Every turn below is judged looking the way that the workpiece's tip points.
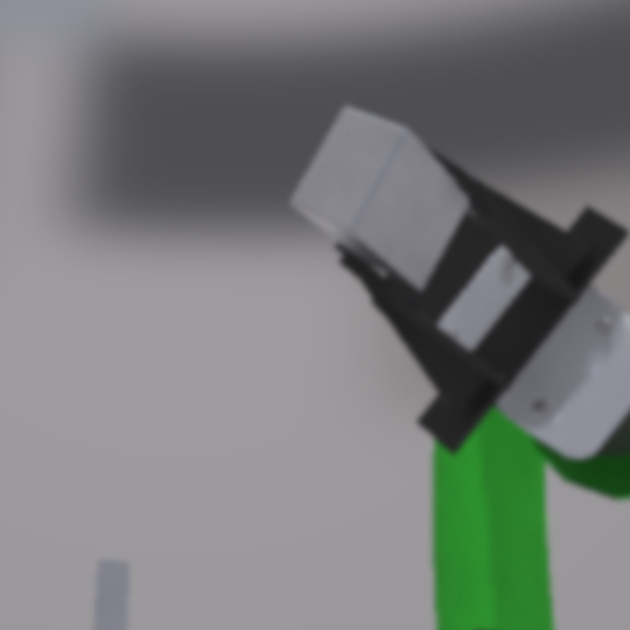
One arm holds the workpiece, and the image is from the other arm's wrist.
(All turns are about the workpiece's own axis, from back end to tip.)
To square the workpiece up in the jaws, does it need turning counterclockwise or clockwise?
Counterclockwise

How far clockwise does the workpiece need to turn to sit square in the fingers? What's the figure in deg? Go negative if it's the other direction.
-10
